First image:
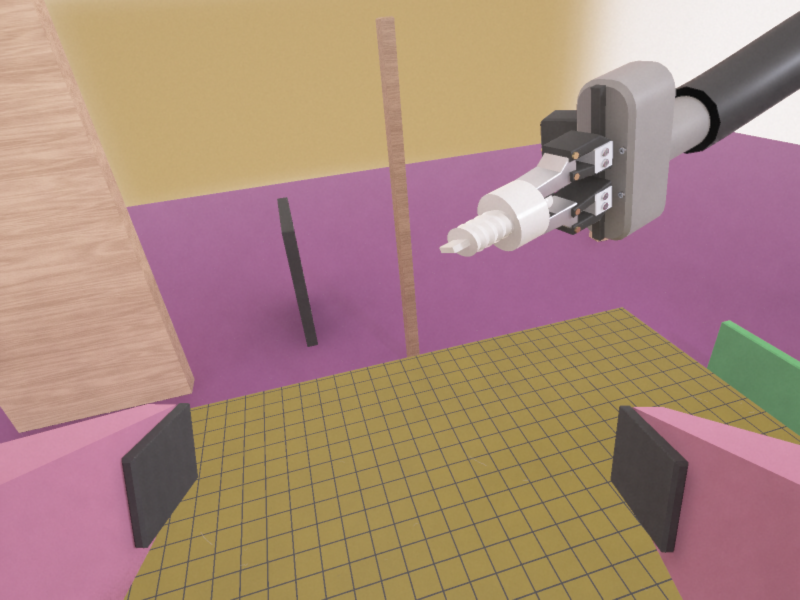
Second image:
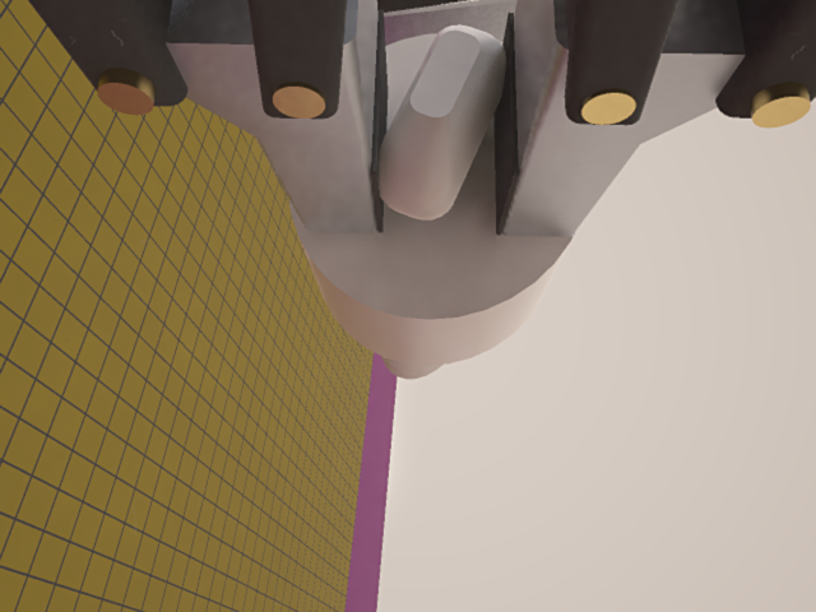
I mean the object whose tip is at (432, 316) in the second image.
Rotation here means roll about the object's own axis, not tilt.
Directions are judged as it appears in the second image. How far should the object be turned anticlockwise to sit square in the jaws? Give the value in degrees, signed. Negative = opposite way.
22

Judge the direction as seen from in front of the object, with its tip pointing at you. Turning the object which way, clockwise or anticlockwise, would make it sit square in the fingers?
Clockwise

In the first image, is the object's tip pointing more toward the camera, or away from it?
Toward

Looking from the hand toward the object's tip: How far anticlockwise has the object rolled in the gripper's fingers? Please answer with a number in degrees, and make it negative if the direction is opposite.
-22

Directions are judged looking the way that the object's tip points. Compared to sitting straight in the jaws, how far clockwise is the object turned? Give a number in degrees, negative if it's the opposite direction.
22
